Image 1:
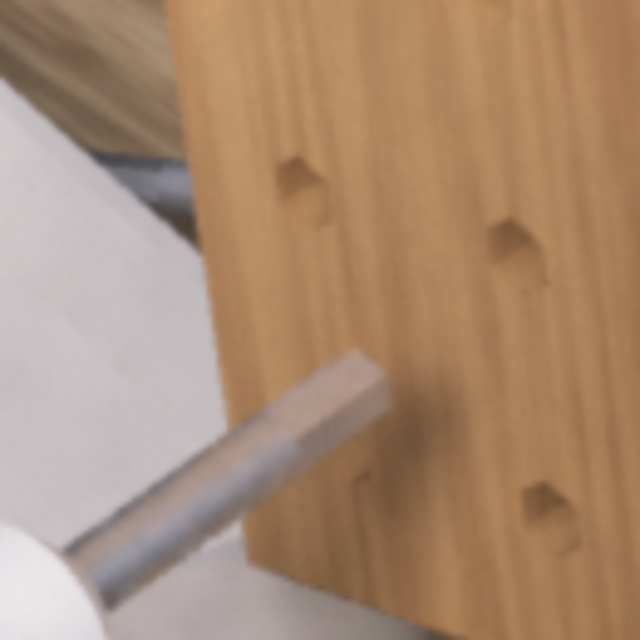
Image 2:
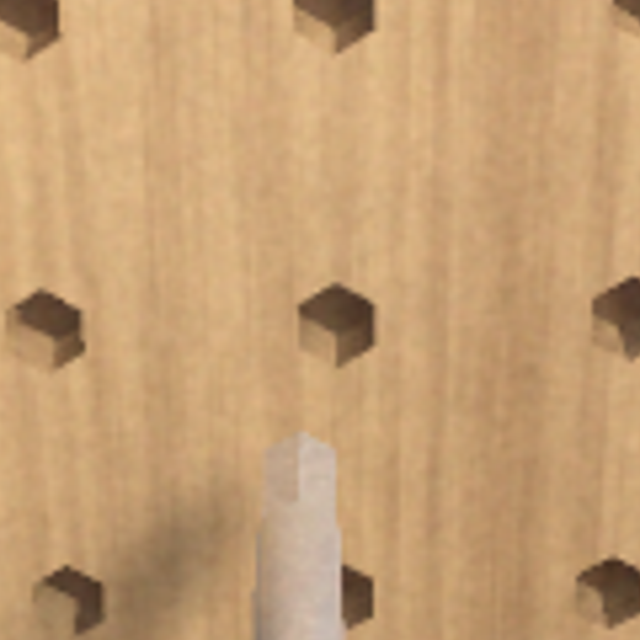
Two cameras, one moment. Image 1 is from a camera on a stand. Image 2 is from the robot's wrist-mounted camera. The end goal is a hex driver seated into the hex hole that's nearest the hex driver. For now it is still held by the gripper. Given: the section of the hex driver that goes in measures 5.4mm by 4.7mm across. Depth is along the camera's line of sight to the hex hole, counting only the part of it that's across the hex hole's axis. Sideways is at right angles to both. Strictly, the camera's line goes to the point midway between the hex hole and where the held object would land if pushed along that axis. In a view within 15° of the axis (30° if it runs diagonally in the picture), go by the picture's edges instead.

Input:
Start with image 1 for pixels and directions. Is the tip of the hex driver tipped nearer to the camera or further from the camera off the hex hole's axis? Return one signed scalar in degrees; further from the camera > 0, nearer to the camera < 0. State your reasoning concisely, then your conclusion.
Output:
If it were straight, the hex driver would be seen about 51° from end-on
It's seen about 53° from end-on
Its rear end leans 53 - 51 = 2° further from the camera, so its tip points nearer to the camera
Answer: -2
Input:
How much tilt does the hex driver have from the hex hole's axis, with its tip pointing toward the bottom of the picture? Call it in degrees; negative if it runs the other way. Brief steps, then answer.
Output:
Tip at (366, 380)
30 mm back along its center line: (80, 585)
If it were straight, that would be at (75, 562)
The difference has a component of 22.2 px toward the bottom of the picture
At about 14.88 px/mm, that's 22.2 / 14.88 = 1.5 mm
Its rear end leans asin(1.5 / 30) = 3° that way, so its tip points toward the top of the picture
Answer: -3
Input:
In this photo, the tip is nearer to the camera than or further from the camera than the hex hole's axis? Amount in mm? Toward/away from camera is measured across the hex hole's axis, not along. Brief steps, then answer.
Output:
Image 1: tip at (366, 380), hex hole at (516, 256)
Image 2: tip at (299, 465), hex hole at (336, 326)
Let g be the gap along the axis, d the offset away from image 1's camera, and s the offset downward in image 1
s ≈ 1.8 mm
In image 1 it looks 13.7 mm out along the axis: 0.76 g + 0.65 d = 13.7
In image 2 it looks -2.6 mm across the axis (right is positive): -0.81 d + 0.58 s = -2.6
Solving: g = 14.2 mm, d = 4.5 mm
Answer: further, 4.5 mm
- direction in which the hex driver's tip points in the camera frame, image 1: [0.71, -0.38, 0.60]
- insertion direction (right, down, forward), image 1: [0.72, -0.32, 0.62]
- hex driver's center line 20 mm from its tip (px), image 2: (298, 623)
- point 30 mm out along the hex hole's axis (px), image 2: (338, 512)
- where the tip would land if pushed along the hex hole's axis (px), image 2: (301, 381)
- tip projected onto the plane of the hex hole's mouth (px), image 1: (496, 299)
